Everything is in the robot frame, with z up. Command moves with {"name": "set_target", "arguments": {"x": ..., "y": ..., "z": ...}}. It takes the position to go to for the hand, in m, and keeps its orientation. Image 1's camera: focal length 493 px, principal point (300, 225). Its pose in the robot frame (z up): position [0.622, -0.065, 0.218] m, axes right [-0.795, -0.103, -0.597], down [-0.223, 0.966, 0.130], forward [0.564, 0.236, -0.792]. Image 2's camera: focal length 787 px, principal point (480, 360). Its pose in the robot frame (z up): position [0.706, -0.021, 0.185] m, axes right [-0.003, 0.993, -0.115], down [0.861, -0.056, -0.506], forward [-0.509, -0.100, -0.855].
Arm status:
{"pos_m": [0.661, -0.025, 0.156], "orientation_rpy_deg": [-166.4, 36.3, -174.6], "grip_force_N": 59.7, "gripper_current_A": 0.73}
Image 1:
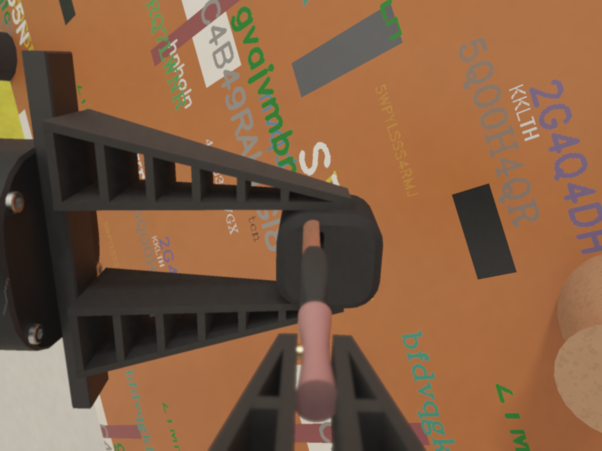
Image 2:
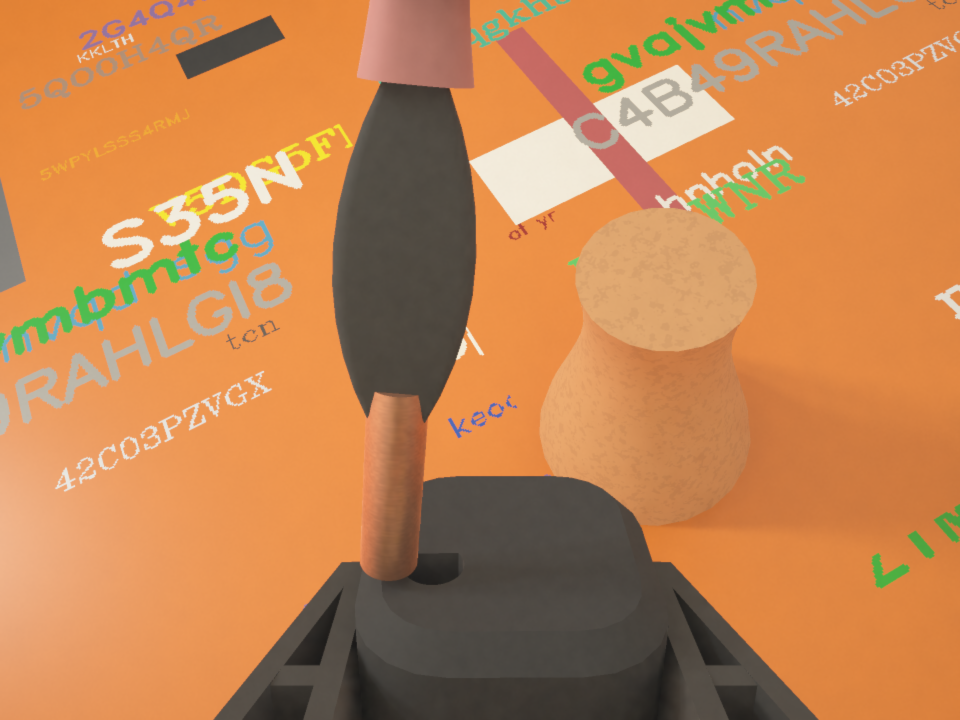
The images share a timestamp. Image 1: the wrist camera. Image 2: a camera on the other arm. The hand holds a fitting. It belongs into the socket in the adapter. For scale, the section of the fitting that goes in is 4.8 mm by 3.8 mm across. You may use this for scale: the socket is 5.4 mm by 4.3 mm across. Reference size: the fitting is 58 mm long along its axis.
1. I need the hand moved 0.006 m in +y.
{"name": "set_target", "arguments": {"x": 0.661, "y": -0.019, "z": 0.156}}
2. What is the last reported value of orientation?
[-166.4, 36.3, -174.6]
